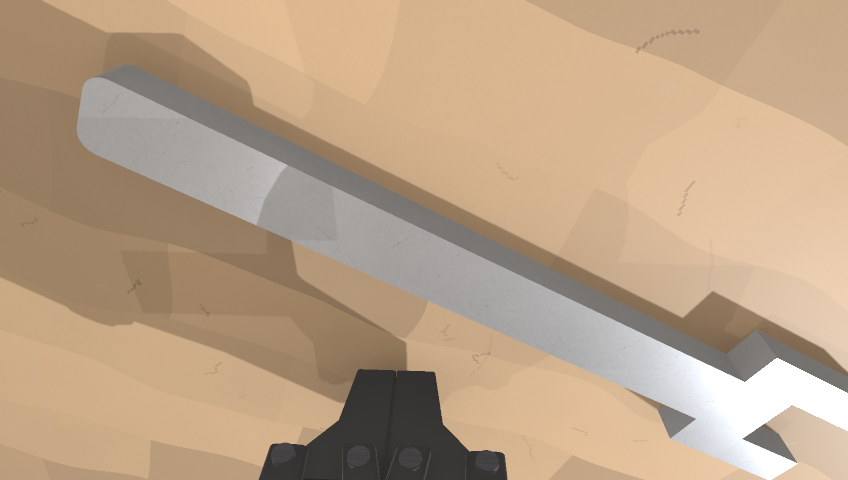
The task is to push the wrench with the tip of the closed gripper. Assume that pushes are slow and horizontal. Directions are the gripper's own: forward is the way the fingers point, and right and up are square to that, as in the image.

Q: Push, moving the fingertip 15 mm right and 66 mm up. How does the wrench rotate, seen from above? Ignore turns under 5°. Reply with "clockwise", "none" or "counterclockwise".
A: clockwise

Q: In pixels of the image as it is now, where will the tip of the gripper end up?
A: (467, 164)

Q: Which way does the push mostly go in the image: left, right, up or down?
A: up
